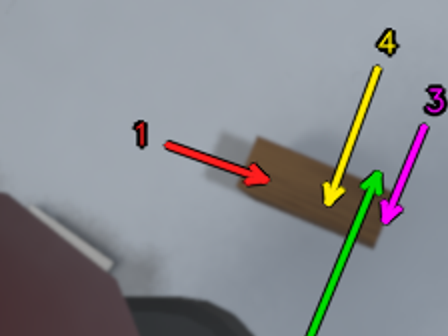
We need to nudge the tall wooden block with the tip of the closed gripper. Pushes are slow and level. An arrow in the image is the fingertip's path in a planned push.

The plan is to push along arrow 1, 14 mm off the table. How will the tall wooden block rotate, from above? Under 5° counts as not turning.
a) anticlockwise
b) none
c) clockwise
b
